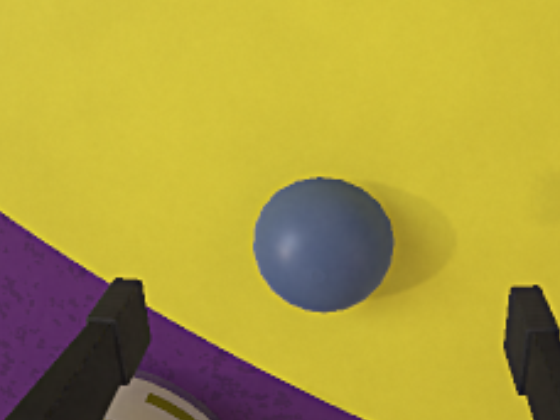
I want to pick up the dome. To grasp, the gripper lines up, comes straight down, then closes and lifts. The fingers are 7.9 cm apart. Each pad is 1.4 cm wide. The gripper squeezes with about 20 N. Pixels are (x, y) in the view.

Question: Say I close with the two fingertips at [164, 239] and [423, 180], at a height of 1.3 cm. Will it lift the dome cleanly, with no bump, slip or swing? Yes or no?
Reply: No
